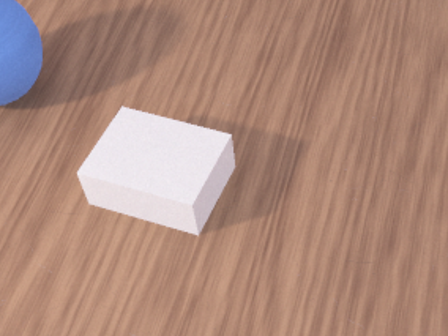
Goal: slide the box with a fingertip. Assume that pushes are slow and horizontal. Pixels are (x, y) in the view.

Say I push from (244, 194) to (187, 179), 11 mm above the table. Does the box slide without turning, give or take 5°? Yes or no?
Yes
